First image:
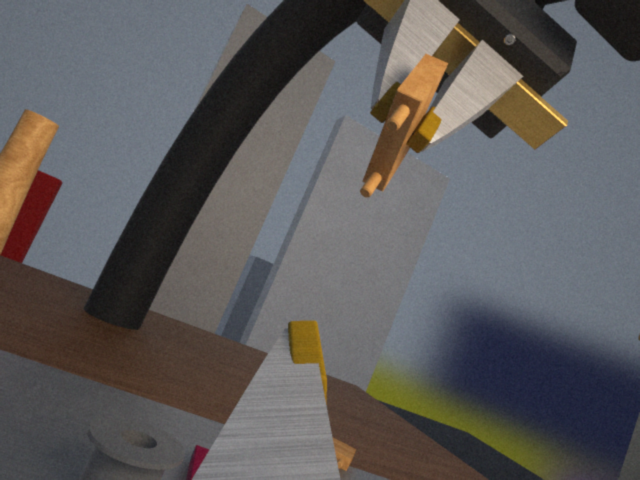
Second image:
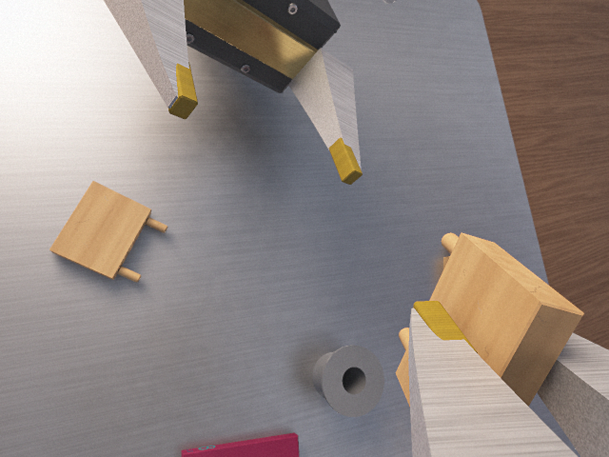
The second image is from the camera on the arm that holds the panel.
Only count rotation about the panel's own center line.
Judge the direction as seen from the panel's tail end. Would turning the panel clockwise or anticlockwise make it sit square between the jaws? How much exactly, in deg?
anticlockwise, 17°
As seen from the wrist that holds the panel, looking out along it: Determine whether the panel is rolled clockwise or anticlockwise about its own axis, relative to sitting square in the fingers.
clockwise
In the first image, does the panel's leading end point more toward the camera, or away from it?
toward
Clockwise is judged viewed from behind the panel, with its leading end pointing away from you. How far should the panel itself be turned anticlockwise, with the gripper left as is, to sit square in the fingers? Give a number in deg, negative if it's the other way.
+17
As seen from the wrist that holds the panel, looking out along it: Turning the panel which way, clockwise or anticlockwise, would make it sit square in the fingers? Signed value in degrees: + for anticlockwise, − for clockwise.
+17
